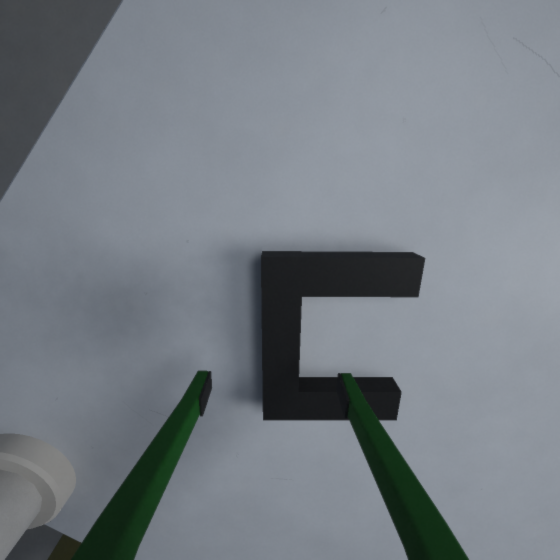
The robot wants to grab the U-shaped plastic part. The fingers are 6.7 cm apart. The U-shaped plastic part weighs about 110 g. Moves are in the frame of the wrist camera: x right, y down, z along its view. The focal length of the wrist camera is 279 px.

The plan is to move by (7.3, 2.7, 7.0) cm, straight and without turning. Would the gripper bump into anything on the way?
Yes

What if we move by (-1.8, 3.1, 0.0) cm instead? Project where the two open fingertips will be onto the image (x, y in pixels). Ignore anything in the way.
(178, 437) and (304, 438)

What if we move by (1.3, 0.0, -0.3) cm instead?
(235, 381) and (362, 382)

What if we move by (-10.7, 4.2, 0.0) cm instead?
(10, 457) and (137, 458)

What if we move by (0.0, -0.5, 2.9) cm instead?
(222, 355) and (327, 357)
